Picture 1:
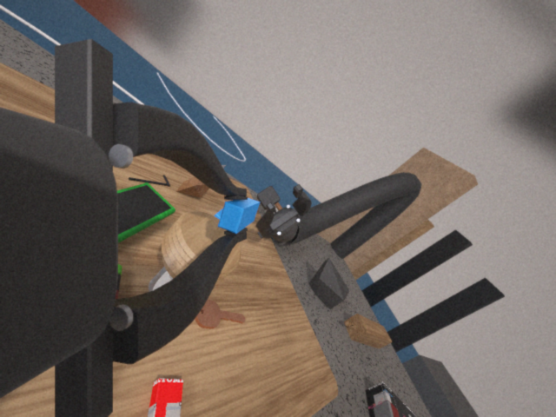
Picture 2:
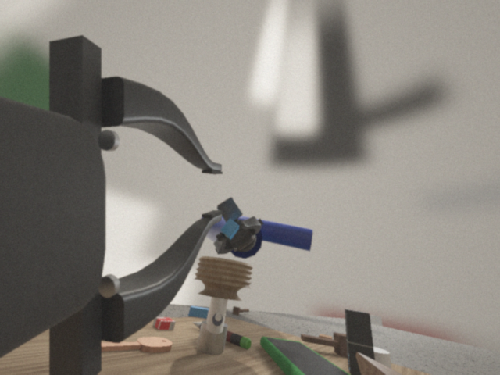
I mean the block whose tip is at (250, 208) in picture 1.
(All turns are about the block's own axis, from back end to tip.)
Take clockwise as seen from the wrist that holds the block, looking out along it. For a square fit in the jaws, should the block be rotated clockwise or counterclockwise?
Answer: Counterclockwise
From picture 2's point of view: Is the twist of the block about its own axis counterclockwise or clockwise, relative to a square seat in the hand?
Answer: Counterclockwise
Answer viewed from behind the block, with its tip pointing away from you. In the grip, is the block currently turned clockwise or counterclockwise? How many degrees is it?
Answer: Clockwise, 19°
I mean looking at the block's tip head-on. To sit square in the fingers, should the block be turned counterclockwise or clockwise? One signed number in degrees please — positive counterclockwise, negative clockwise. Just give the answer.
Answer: -19
